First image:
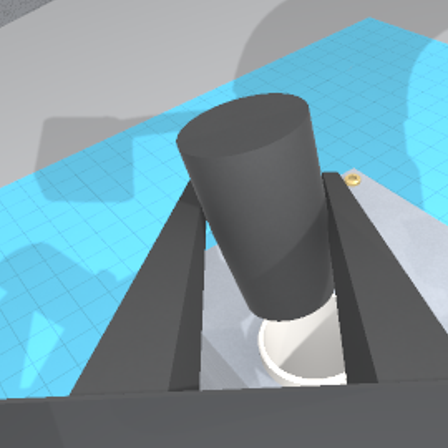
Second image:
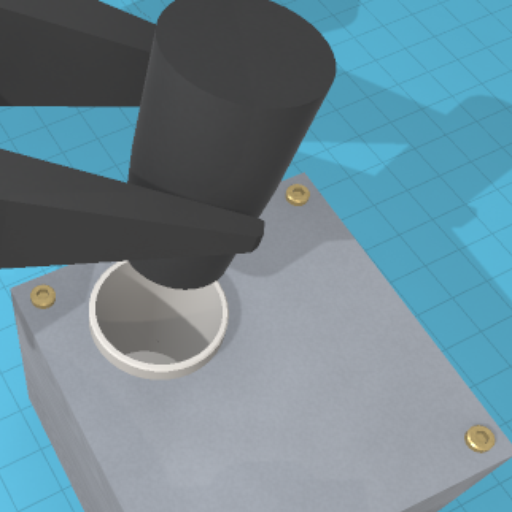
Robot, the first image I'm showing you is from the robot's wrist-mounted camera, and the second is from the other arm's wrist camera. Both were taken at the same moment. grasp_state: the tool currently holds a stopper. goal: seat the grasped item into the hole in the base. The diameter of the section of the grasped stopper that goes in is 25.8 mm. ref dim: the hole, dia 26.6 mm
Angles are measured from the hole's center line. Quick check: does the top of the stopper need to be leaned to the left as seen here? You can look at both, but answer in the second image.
Yes.

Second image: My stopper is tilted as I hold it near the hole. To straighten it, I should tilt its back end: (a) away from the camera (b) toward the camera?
b

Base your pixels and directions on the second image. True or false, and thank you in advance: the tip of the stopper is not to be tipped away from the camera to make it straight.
False

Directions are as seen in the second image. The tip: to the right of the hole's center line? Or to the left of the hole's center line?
right

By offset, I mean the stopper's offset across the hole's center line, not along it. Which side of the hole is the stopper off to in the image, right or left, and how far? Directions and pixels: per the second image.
Right, 1.4 mm

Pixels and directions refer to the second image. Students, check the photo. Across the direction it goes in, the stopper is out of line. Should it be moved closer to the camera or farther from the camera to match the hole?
Closer

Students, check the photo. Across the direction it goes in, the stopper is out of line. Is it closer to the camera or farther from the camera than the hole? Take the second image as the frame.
Farther

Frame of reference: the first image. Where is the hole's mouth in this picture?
(315, 334)

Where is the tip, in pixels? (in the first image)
(290, 289)

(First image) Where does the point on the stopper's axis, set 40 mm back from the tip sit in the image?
(246, 139)

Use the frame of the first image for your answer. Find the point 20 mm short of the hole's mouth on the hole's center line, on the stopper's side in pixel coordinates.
(310, 278)

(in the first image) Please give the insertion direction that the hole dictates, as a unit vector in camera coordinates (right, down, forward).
[0.11, 0.76, 0.64]

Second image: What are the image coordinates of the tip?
(175, 245)

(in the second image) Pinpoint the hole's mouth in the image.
(158, 308)

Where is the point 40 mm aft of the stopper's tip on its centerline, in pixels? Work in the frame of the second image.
(238, 68)

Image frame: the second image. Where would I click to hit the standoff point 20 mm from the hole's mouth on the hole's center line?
(167, 252)

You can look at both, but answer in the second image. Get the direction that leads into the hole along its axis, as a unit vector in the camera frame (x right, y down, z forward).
[0.00, 0.44, 0.90]

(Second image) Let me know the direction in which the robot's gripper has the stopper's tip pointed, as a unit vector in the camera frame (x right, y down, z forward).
[-0.15, 0.53, 0.84]

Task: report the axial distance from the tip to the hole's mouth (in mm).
15.6 mm

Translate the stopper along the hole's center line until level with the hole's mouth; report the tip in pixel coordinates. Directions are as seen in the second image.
(168, 289)

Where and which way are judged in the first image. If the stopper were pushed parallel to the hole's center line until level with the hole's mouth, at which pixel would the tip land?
(295, 331)

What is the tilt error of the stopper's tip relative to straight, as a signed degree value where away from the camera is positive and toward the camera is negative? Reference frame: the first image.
-8°

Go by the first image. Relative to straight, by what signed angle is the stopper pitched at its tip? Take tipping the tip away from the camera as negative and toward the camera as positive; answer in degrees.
+8°
